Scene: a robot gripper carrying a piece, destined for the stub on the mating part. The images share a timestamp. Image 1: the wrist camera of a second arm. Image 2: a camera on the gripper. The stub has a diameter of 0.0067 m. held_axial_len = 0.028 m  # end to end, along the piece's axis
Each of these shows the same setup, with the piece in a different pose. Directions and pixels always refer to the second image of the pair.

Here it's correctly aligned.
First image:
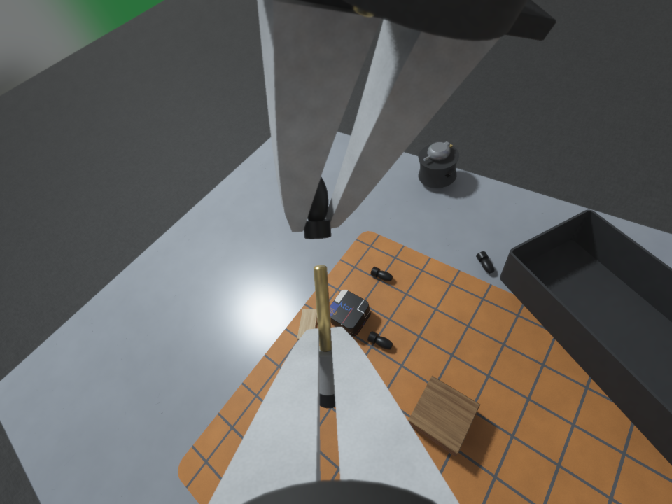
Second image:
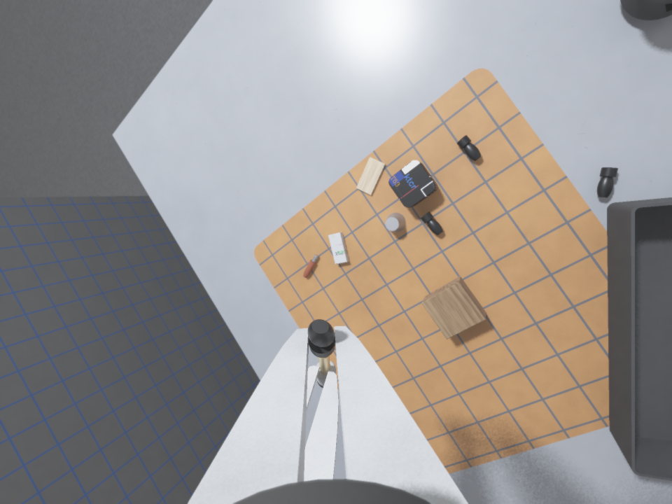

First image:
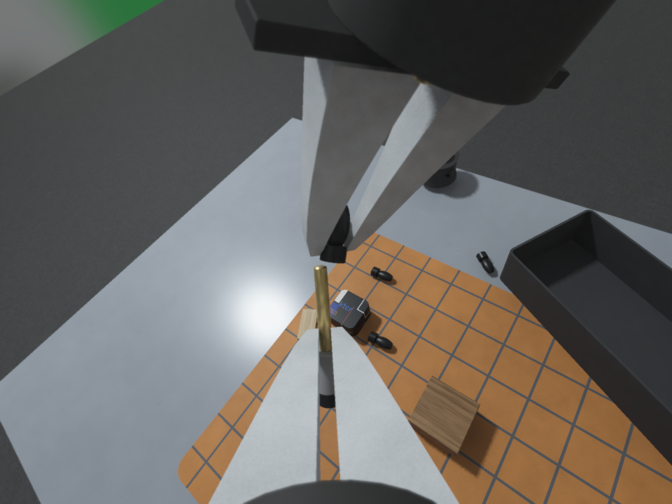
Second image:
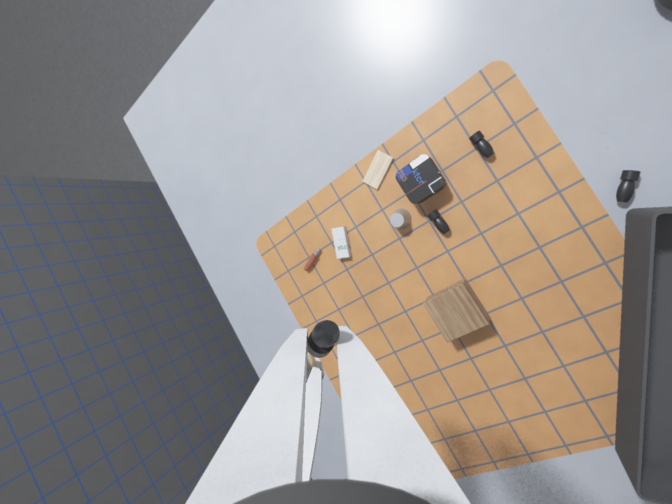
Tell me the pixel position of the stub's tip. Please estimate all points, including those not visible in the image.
[305, 346]
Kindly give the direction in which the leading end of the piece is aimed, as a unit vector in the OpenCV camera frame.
[-0.21, 0.50, 0.84]

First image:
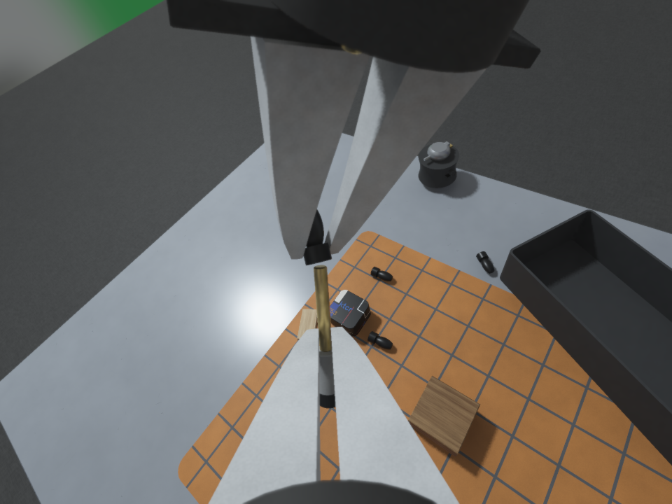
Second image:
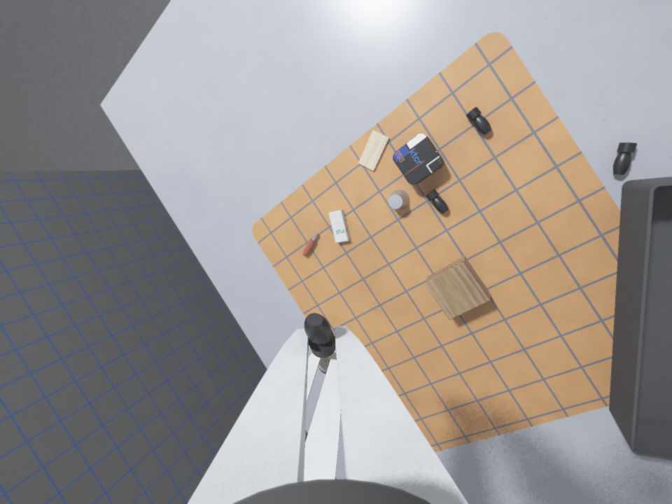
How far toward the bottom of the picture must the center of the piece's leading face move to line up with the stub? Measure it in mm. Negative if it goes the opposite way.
-3
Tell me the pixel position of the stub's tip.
[326, 341]
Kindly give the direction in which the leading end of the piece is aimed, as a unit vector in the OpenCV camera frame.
[0.11, 0.62, 0.78]

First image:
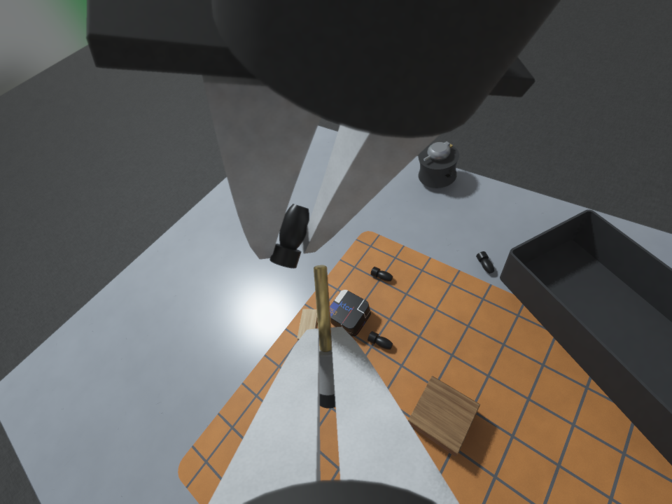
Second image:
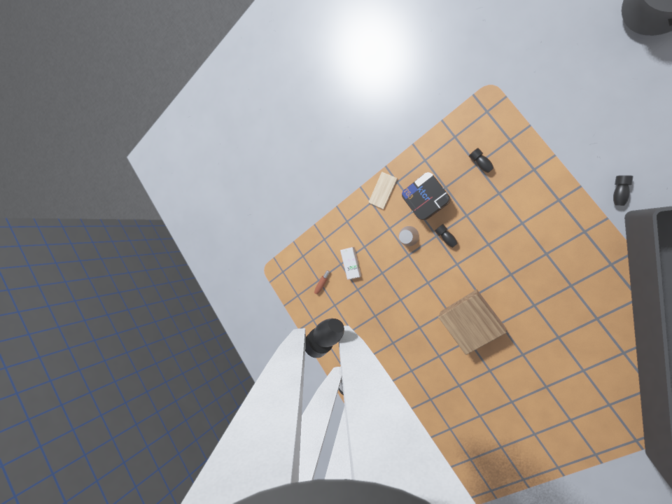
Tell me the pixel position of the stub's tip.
[351, 346]
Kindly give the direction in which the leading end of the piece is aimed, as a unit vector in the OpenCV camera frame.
[-0.37, 0.52, 0.77]
